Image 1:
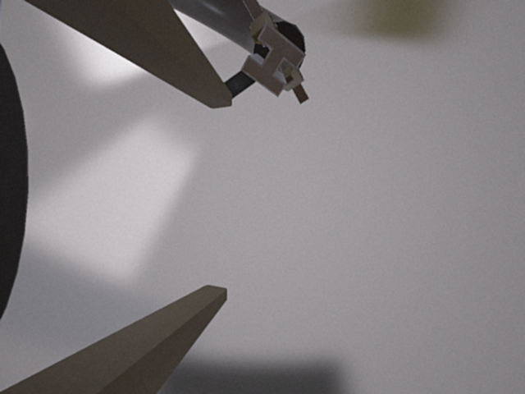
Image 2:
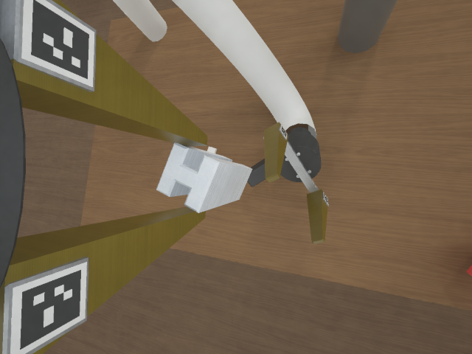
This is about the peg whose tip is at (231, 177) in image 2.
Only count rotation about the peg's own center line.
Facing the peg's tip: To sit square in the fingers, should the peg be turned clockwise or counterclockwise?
Clockwise
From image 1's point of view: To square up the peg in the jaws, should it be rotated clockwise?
Yes
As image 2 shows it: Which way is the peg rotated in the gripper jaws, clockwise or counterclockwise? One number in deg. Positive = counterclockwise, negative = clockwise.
-23
